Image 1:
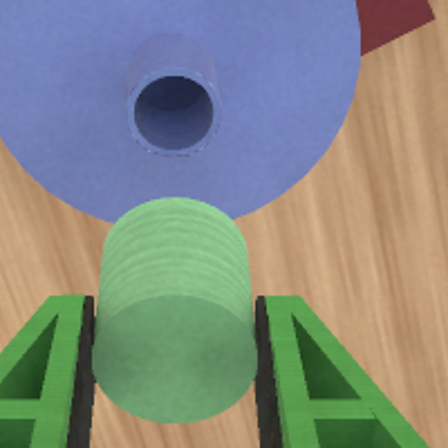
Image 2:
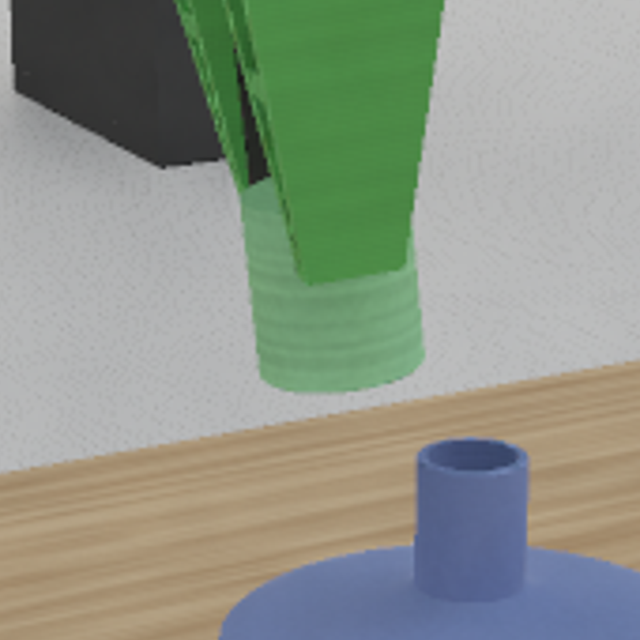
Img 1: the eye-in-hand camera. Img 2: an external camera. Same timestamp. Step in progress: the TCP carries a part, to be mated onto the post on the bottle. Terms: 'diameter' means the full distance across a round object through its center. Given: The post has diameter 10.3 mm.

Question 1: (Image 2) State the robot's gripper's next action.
Swing the part's tail end 6 degrees right, pivoting on its leading end. Move the part 12 mm right and 3 mm away from the camera. Then push it straight on.

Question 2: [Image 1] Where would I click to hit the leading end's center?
[174, 257]

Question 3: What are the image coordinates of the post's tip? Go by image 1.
[173, 113]

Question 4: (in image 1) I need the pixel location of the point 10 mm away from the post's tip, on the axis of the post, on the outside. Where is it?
[176, 150]

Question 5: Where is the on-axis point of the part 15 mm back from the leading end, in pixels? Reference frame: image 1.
[174, 352]

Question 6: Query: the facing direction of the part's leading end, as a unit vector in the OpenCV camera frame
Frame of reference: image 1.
[0.00, -0.51, 0.86]

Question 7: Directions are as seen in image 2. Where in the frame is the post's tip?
[472, 455]

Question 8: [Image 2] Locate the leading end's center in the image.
[342, 367]

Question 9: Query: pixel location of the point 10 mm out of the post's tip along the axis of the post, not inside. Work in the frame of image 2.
[474, 349]

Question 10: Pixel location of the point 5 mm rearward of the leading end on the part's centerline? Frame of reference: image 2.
[336, 313]

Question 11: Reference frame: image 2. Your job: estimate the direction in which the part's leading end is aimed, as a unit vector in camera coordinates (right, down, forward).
[0.10, 0.89, 0.45]

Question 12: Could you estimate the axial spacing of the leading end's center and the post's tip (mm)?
9 mm

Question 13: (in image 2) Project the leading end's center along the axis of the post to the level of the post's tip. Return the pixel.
[342, 466]

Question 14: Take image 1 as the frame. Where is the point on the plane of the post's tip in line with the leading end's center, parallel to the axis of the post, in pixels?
[172, 216]

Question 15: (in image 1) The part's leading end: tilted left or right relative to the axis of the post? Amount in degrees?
Right, 2 degrees

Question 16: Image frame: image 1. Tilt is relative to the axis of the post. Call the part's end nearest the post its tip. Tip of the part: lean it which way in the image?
Left
